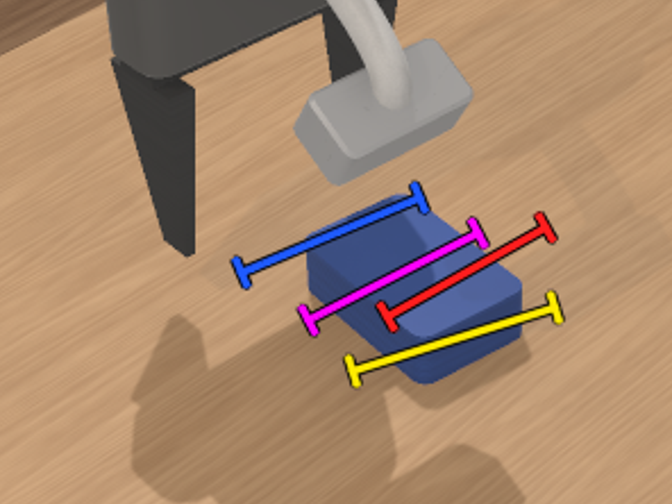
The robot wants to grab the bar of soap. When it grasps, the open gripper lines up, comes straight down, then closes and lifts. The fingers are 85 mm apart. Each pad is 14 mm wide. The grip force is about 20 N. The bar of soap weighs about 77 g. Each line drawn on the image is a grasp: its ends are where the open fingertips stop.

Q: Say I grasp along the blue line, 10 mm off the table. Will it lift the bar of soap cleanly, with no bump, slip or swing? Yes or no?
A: No
